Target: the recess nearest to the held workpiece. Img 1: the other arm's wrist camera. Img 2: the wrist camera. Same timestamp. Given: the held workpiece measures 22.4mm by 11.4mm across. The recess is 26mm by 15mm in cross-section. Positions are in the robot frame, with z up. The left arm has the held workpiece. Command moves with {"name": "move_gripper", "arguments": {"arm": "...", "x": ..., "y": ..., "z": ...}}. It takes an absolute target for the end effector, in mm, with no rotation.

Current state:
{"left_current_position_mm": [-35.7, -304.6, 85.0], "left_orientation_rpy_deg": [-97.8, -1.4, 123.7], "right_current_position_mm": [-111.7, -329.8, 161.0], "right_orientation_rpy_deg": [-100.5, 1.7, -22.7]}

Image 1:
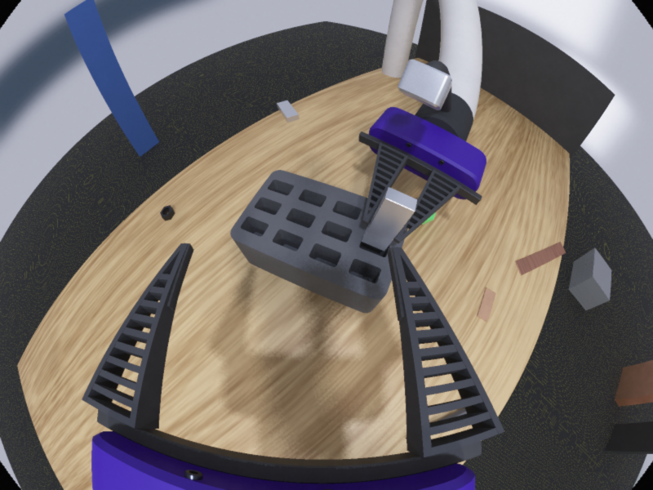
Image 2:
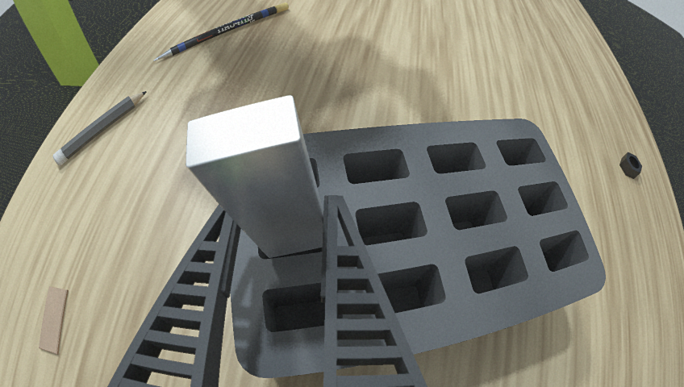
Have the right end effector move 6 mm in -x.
{"name": "move_gripper", "arguments": {"arm": "right", "x": -117.7, "y": -329.8, "z": 161.0}}
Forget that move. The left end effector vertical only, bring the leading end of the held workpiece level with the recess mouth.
{"name": "move_gripper", "arguments": {"arm": "left", "x": -35.7, "y": -304.6, "z": 81.0}}
